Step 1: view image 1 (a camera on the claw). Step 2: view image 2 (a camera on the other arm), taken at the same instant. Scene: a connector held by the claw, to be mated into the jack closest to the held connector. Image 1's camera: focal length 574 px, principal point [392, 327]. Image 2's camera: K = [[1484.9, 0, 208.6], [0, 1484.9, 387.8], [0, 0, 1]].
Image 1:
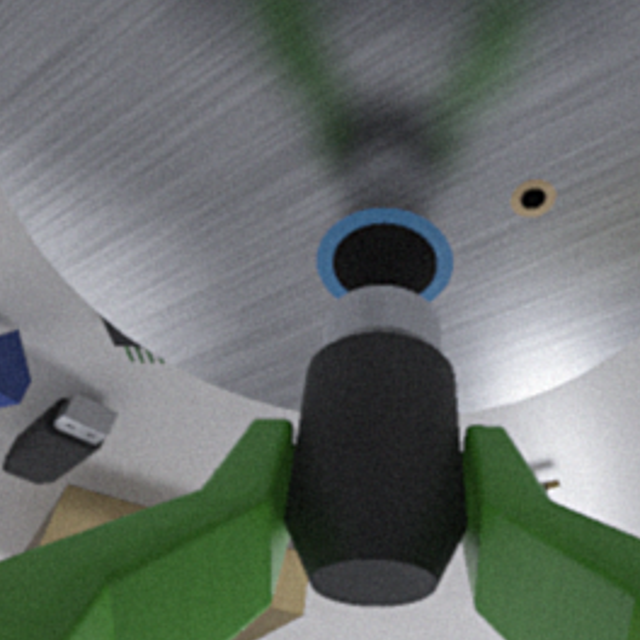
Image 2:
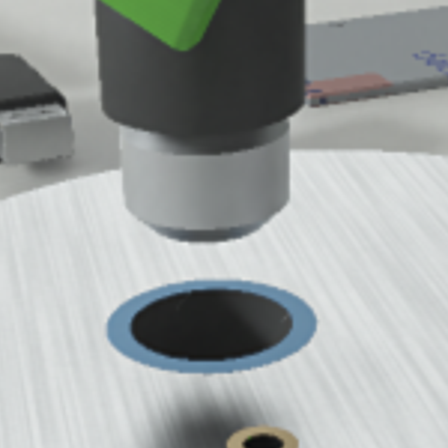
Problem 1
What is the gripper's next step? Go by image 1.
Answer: It's lined up and straight, so slide it straight in.
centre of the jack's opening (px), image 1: [384, 265]
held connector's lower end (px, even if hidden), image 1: [383, 316]
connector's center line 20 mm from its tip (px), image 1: [379, 416]
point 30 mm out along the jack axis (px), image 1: [380, 398]
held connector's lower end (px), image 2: [207, 220]
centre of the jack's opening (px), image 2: [211, 323]
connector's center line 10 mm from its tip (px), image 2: [204, 136]
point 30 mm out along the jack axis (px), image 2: [202, 75]
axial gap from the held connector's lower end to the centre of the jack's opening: 13 mm
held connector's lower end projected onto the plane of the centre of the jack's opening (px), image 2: [211, 323]
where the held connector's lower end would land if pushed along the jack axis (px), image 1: [384, 265]
